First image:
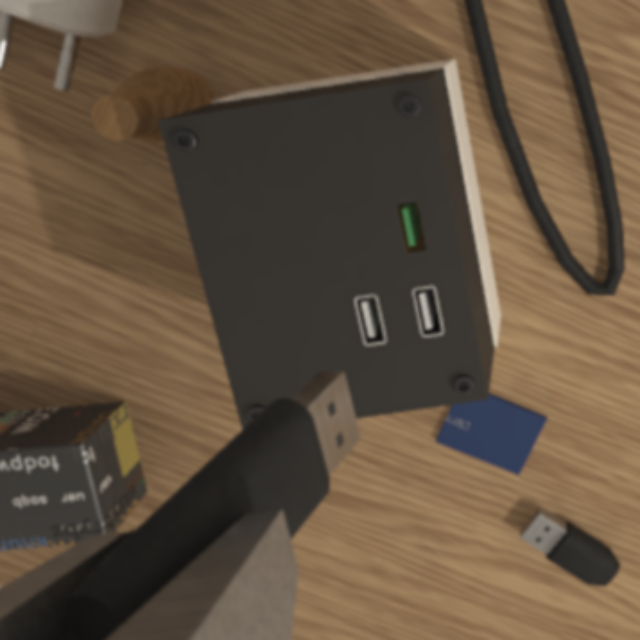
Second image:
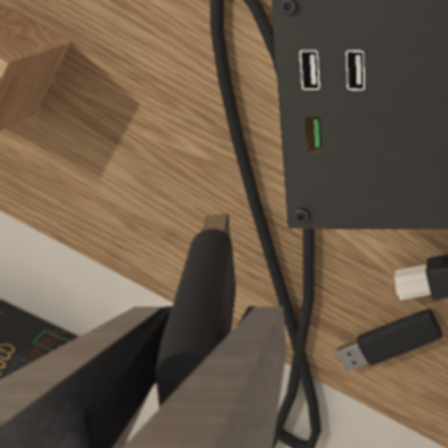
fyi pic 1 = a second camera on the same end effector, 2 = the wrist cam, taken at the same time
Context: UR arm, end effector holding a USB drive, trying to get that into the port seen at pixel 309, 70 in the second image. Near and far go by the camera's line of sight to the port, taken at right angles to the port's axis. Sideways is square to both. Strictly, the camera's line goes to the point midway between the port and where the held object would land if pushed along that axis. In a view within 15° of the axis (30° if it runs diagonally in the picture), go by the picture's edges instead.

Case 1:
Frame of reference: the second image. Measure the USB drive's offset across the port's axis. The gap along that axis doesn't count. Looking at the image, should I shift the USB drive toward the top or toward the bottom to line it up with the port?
Shift it toward the top of the image.

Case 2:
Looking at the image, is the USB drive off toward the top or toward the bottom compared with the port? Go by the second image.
It's off toward the bottom of the image.

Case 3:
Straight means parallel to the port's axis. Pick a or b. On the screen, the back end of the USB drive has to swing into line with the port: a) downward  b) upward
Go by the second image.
a

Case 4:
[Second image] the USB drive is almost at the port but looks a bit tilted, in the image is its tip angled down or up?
its tip is angled down.

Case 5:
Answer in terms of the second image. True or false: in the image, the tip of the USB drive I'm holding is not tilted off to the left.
False

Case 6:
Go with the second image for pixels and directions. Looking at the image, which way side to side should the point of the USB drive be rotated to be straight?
Right

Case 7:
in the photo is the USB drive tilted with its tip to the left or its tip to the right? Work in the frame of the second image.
left
